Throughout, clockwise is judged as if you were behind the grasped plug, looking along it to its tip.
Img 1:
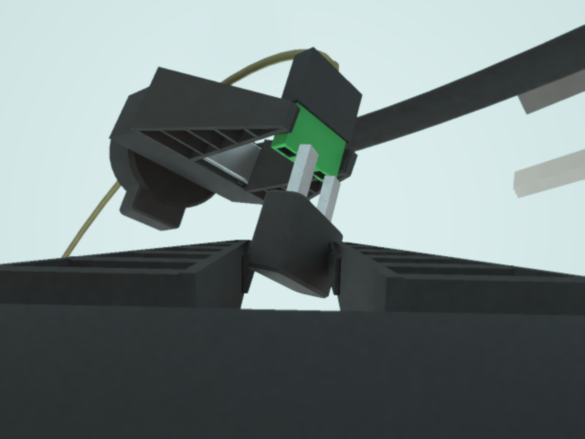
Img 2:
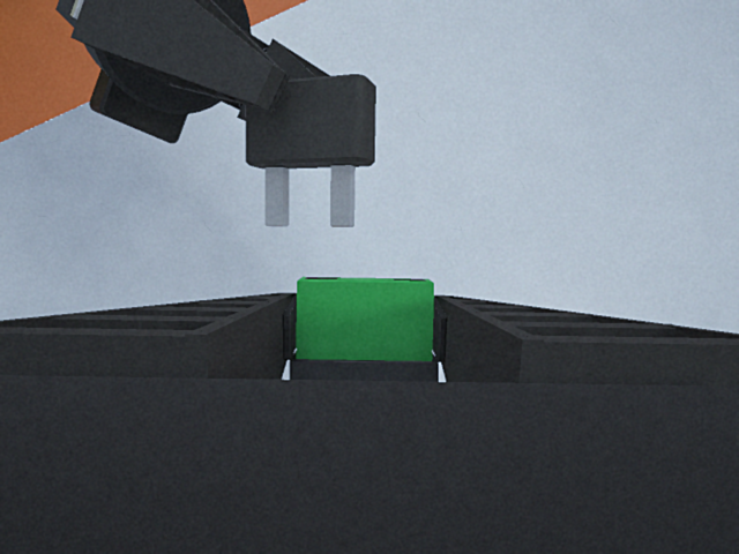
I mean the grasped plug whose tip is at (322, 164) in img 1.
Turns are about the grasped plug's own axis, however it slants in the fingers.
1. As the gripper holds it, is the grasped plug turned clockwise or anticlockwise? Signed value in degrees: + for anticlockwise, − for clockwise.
27
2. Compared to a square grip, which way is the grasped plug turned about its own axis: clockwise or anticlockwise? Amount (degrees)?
Anticlockwise, 27°
